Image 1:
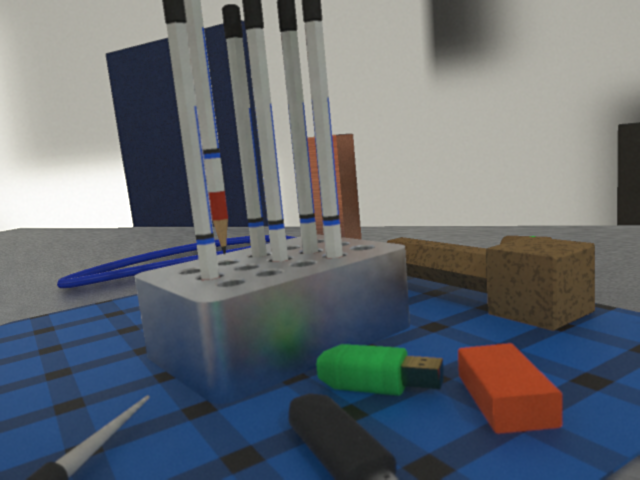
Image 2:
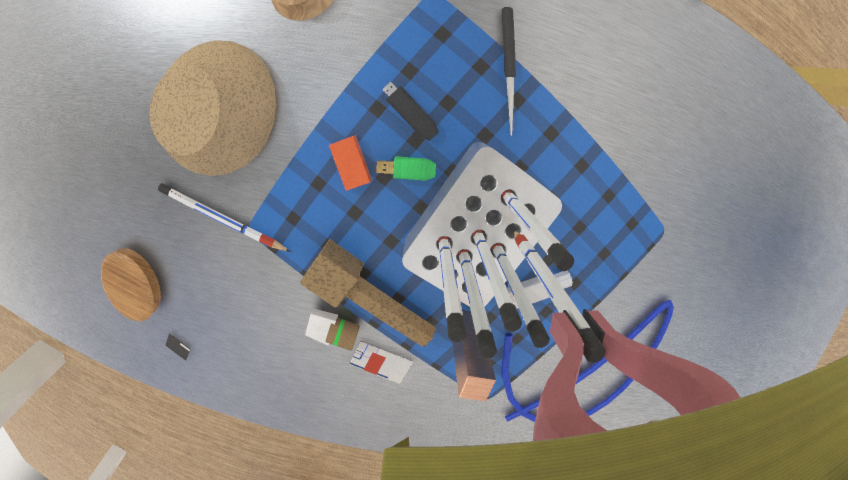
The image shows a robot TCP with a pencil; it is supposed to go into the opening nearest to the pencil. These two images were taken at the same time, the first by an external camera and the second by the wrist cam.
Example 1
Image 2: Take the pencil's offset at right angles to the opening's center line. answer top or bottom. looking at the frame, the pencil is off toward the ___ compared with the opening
top

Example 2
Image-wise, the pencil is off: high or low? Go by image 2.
High
